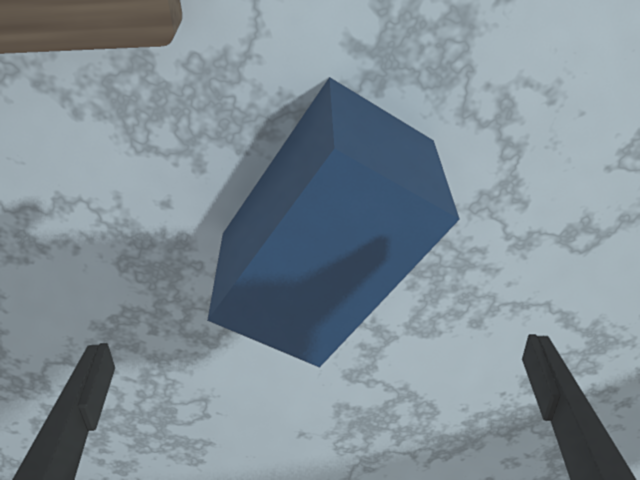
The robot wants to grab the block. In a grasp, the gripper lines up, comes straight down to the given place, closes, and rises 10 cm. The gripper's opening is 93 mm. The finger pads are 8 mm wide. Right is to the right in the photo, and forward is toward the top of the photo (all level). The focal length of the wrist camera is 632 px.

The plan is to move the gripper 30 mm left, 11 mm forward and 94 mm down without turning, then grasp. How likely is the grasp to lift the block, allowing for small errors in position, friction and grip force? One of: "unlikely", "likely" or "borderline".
unlikely
